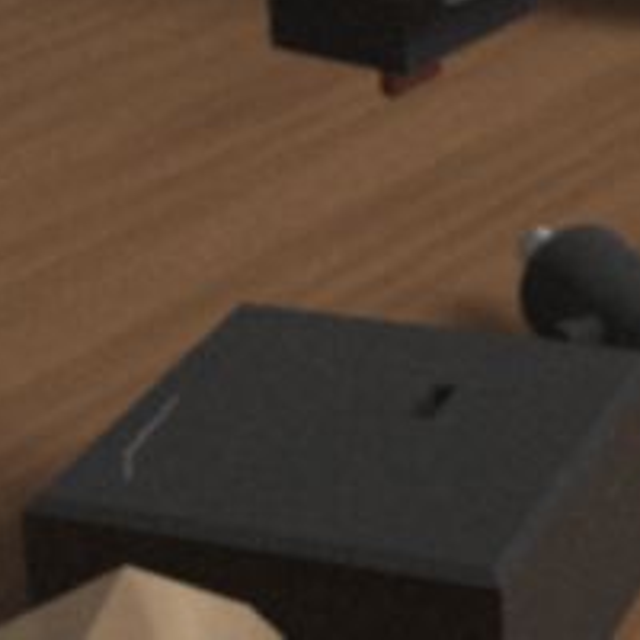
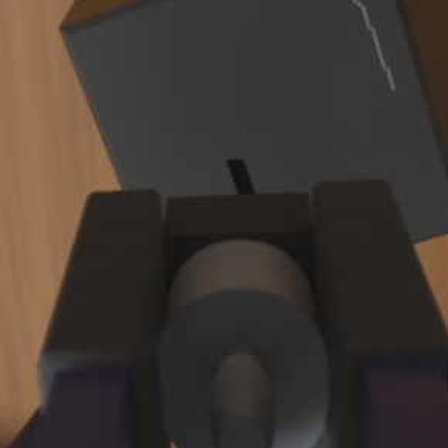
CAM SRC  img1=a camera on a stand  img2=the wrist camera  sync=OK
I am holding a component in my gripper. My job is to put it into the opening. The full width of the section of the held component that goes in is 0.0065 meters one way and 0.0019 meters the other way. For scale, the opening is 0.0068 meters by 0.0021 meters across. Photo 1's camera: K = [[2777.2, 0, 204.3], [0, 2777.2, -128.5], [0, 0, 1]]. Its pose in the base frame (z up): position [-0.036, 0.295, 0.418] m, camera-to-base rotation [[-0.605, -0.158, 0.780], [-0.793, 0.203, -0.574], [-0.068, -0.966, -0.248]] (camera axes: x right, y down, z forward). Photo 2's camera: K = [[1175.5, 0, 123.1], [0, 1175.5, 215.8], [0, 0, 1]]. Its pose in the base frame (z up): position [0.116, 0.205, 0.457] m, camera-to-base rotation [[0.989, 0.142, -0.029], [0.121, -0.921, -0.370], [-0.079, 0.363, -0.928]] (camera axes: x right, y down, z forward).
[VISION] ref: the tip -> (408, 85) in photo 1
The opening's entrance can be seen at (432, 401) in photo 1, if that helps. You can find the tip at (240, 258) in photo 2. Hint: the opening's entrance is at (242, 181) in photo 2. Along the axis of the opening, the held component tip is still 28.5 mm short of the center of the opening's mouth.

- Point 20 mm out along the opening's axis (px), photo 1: (420, 176)
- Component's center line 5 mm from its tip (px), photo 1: (404, 26)
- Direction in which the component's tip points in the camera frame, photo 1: [0.08, 0.96, 0.27]
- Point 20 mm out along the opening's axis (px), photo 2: (245, 242)
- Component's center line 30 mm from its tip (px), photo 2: (242, 398)
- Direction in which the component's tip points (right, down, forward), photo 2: [0.09, -0.34, 0.94]
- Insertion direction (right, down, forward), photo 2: [0.08, -0.36, 0.93]
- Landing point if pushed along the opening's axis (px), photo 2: (237, 169)
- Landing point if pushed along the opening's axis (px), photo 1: (425, 410)
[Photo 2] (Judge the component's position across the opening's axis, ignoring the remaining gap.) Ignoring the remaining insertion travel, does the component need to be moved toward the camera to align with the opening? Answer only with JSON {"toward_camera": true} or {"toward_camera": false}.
{"toward_camera": false}
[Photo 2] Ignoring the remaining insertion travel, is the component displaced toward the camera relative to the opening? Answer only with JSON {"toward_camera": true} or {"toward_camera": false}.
{"toward_camera": true}
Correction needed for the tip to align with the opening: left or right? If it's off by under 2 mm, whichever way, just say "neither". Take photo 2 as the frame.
neither
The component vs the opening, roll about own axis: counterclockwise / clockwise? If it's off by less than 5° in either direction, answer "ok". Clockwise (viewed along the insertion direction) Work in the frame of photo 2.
Clockwise
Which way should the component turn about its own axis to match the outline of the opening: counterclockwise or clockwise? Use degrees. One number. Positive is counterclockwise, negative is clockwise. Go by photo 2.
+16
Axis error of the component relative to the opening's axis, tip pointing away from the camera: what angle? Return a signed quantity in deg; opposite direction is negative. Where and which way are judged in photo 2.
+2
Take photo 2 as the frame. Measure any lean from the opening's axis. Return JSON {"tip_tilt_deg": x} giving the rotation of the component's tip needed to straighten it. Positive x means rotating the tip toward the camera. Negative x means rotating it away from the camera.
{"tip_tilt_deg": 2}
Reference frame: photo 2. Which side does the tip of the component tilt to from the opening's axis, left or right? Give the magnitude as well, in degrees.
0°
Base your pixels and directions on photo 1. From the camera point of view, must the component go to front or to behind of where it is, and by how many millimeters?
To behind, 2 mm
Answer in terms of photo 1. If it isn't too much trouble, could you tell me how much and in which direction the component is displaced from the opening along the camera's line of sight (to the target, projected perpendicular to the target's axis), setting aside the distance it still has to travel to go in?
2 mm toward the camera
